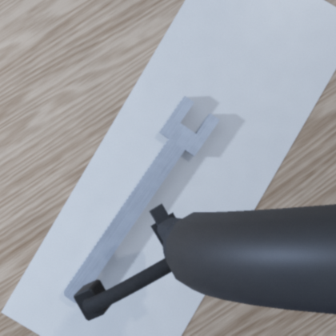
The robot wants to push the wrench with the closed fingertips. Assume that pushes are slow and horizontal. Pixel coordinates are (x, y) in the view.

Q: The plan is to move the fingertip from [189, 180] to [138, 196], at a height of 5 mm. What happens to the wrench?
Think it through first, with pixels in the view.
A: In the view, it goes mostly left.
The center of mass is at [142, 193].
The push's line passes through the center of mass.
Pushing left, through the center of mass, slides it with almost no turn.
Answer: It slides along with almost no turn.
